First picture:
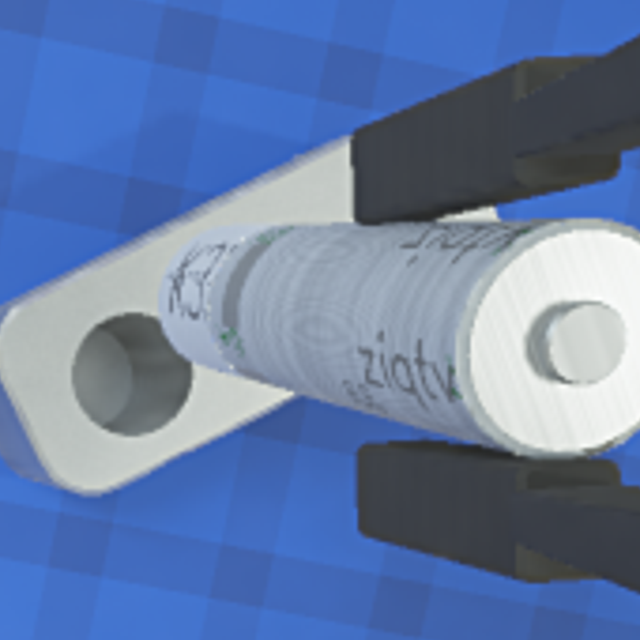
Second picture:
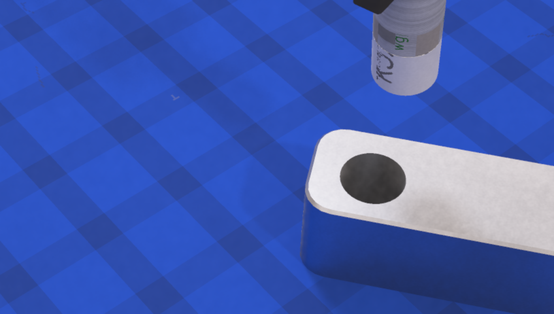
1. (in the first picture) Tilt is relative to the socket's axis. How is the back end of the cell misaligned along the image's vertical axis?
Tilted down
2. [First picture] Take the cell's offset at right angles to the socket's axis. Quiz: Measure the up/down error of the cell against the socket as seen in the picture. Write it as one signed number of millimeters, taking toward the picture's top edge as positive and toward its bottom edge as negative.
+8.9 mm
